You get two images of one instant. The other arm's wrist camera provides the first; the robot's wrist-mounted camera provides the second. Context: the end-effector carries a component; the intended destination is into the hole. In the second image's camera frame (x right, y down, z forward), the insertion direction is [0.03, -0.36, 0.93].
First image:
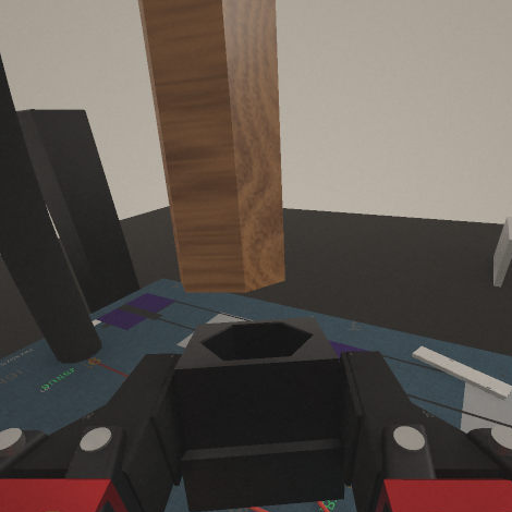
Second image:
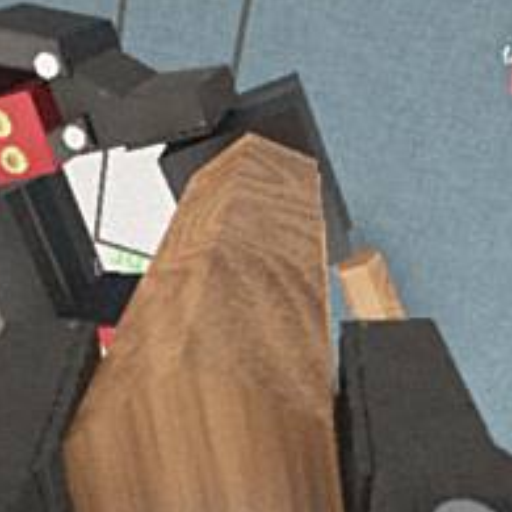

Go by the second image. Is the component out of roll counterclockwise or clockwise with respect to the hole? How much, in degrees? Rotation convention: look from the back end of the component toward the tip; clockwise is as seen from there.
clockwise, 14°
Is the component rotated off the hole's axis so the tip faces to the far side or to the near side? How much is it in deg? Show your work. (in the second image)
If it were straight, the component would be seen about 17° from end-on
It's seen about 18° from end-on
Its back end leans 18 - 17 = 1° to the far side, so its tip points to the near side
=> near side, 1°
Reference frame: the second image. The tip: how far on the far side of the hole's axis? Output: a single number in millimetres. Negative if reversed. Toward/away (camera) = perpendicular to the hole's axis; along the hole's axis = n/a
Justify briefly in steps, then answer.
The second image: tip at [259, 202], hole at [256, 210]
The first image: tip at [231, 280], hole at [256, 338]
Let g be the gap along the axis, d the offset away from the second image's camera, and s the offset to the right in the second image
s ≈ 0.4 mm
In the second image it looks -1.4 mm out along the axis: 0.3 g + 0.95 d = -1.4
In the first image it looks 14.2 mm out along the axis: 0.94 g - 0.16 d + 0.31 s = 14.2
Solving: g = 14.0 mm, d = -5.9 mm
=> -5.9
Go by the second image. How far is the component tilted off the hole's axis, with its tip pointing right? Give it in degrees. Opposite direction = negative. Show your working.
Tip at [259, 202]
50 mm back along its center line: [237, 326]
If it were straight, that would be at [248, 322]
The difference has a component of 11.3 px left
At about 8.15 px/mm, that's 11.3 / 8.15 = 1.4 mm
Its back end leans asin(1.4 / 50) = 2° that way, so its tip points right
=> 2
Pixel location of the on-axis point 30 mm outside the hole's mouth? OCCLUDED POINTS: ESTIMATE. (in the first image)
[247, 208]
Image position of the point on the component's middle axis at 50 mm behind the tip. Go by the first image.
[205, 13]
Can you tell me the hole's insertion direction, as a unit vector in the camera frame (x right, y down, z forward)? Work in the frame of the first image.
[0.05, 0.94, 0.33]
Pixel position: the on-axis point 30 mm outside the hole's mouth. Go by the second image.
[251, 264]
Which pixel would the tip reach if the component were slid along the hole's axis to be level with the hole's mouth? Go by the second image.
[260, 181]
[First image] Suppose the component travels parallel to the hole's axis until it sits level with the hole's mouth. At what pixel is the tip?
[236, 335]
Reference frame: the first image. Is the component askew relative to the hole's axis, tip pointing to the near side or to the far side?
far side
